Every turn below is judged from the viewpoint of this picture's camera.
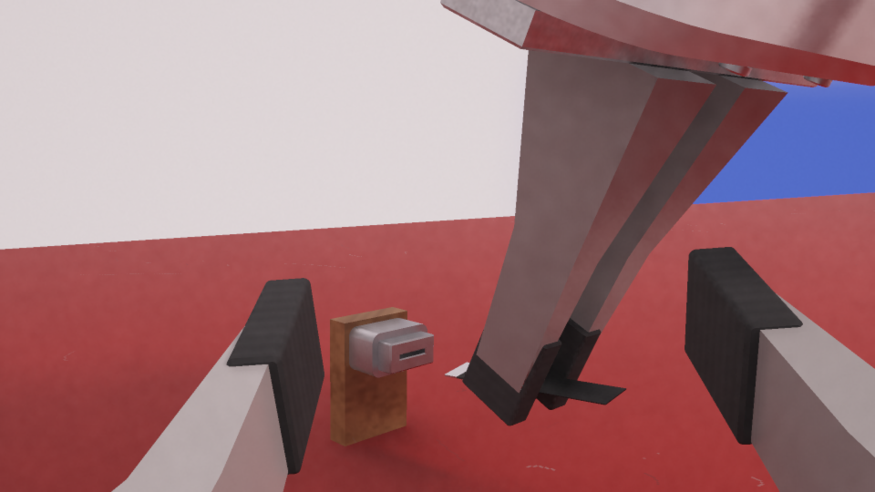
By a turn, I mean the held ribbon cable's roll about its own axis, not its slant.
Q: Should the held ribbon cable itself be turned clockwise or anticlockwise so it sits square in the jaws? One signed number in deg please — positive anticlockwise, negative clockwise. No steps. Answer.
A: -9.4
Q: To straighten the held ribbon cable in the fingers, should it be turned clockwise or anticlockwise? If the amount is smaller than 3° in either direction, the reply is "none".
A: Clockwise
